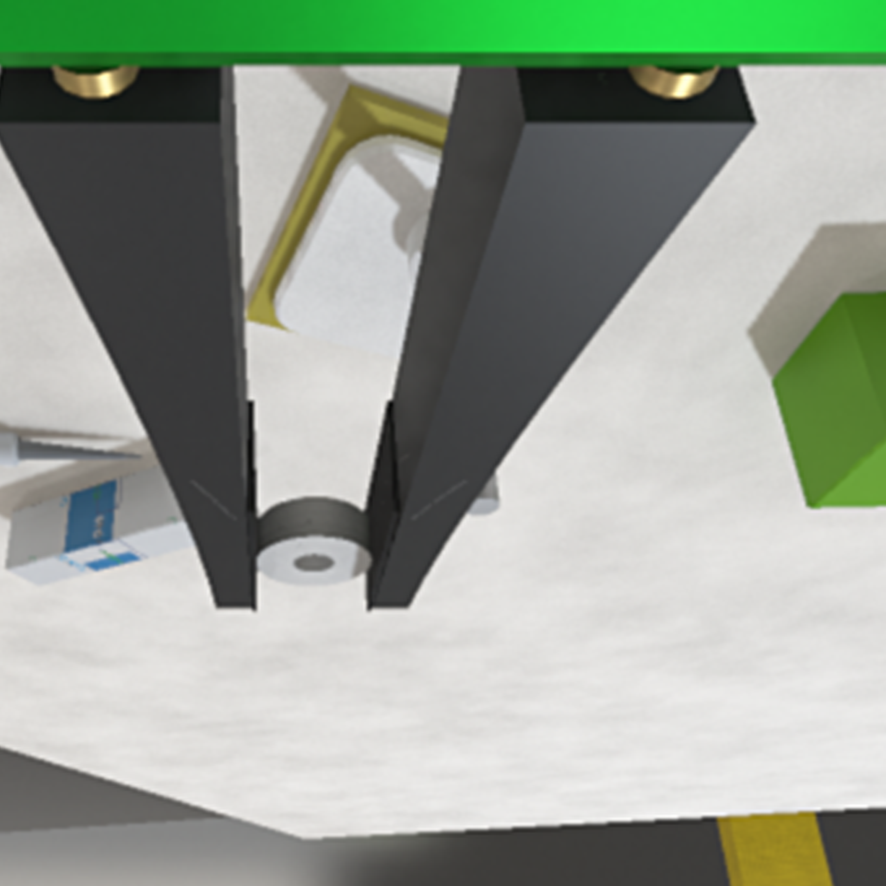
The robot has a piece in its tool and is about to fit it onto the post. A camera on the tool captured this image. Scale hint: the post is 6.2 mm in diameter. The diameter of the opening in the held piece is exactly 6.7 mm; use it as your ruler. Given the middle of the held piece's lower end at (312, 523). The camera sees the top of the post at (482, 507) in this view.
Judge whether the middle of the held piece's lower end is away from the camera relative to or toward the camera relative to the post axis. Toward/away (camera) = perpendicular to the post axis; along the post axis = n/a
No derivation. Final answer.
Toward

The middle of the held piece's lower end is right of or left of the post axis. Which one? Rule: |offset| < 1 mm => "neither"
Left
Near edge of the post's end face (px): (483, 498)
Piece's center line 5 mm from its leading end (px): (313, 550)
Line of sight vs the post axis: 62 degrees

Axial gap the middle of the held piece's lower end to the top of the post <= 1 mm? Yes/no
No
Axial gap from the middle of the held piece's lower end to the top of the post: 6 mm
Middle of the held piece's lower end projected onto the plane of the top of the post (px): (312, 490)
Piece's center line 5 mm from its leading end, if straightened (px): (313, 550)
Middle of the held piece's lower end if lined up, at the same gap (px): (485, 539)
